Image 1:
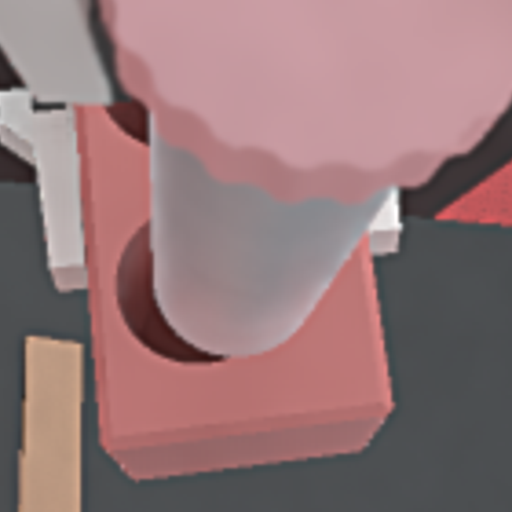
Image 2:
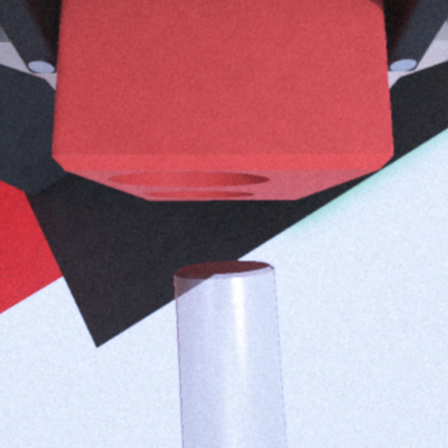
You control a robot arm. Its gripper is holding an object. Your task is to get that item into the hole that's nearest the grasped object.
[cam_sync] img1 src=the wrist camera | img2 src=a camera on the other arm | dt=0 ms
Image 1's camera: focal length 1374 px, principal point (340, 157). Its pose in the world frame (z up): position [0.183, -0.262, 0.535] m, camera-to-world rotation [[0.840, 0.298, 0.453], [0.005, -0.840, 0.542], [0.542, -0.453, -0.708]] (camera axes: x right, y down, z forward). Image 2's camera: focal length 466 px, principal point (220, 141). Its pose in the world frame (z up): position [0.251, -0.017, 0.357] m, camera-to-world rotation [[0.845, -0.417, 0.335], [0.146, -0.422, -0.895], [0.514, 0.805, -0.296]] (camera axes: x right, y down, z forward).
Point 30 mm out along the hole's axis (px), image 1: (192, 242)
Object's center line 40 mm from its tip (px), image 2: (233, 417)
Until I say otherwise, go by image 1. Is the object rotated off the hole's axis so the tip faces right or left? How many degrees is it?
Left, 3°
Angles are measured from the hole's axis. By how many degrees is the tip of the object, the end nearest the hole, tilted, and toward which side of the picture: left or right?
3° to the left
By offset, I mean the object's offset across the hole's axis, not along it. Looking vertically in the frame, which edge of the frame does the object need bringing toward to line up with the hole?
The top edge
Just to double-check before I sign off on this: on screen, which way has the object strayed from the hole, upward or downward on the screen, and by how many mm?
Downward, 3.1 mm
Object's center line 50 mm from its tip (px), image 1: (255, 210)
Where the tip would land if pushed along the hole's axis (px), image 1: (236, 299)
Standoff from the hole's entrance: 20.0 mm
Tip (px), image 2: (224, 266)
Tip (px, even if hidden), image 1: (236, 275)
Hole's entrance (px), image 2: (200, 194)
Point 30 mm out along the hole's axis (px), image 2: (199, 306)
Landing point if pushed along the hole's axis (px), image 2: (224, 195)
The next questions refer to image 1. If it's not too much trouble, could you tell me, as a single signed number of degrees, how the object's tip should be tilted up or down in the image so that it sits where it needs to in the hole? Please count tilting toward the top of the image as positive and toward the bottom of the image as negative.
-3°
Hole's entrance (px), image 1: (198, 282)
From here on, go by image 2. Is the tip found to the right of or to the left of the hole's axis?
Right
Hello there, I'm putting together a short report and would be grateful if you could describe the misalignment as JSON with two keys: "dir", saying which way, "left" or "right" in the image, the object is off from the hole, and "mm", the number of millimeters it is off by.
{"dir": "right", "mm": 6.8}
